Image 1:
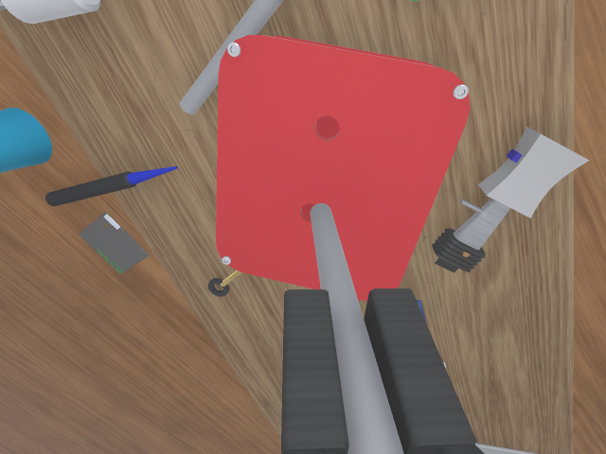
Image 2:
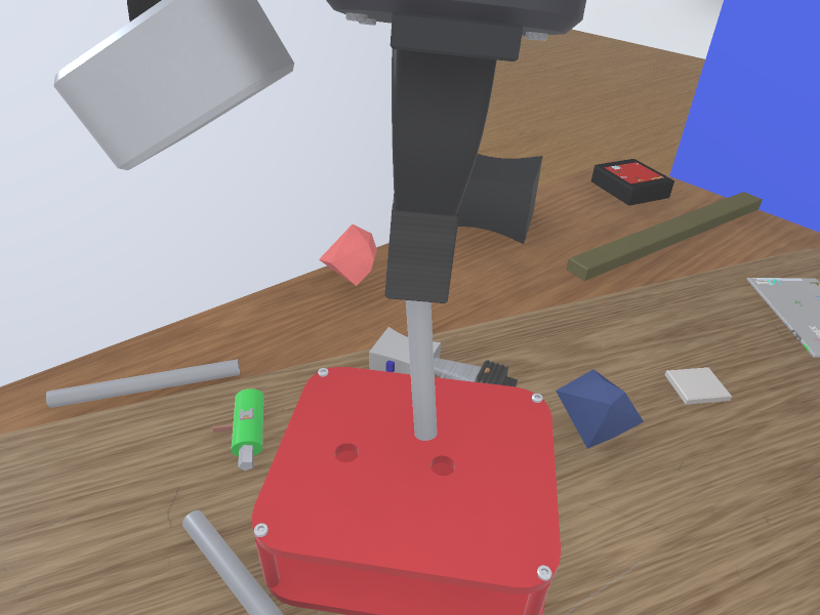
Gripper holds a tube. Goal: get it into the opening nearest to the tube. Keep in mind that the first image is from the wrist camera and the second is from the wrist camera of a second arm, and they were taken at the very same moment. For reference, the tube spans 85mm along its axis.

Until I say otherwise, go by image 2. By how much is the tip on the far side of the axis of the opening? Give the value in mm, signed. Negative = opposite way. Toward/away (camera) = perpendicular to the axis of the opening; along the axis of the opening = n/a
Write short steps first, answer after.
Image 2: tip at (425, 433), opening at (442, 465)
Image 1: tip at (320, 213), opening at (310, 213)
Let g be the gap along the axis, d the offset away from image 2's camera, and s the offset to the right in image 2
s ≈ -6.7 mm
In image 2 it looks 10.2 mm out along the axis: 0.62 g + 0.78 d + 0.02 s = 10.2
In image 1 it looks 3.5 mm across the axis (right is positive): 0.99 d + 0.16 s = 3.5
Solving: g = 10.9 mm, d = 4.6 mm
So: +4.6
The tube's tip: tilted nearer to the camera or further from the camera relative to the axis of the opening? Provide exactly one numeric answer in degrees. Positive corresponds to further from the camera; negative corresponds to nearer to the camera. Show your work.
If it were straight, the tube would be seen about 41° from end-on
It's seen about 53° from end-on
Its back end leans 53 - 41 = 12° further from the camera, so its tip points nearer to the camera
So: -12
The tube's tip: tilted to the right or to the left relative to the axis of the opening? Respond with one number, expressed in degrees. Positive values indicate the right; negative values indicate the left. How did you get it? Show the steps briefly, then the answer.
Tip at (425, 433)
30 mm back along its center line: (421, 359)
If it were straight, that would be at (429, 370)
The difference has a component of 9.2 px to the left
At about 3.09 px/mm, that's 9.2 / 3.09 = 3.0 mm
Its back end leans asin(3.0 / 30) = 6° that way, so its tip points to the right
So: +6
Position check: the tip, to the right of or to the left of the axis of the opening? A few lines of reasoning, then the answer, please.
Tip at (425, 433), opening at (442, 465)
Gap along the axis ≈ 10.8 mm
Pushed straight in, it lands at (424, 453)
Its miss has a component of 18.9 px to the left
Scale that way ≈ 2.8 px/mm
Offset = 18.9 / 2.8 = 6.8 mm
So: left
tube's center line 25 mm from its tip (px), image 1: (328, 246)
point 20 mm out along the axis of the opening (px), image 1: (302, 239)
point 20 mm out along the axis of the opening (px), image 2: (446, 427)
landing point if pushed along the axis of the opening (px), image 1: (324, 200)
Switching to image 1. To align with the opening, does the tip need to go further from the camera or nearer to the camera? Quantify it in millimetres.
further, 7.3 mm
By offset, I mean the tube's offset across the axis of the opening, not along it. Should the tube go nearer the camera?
No
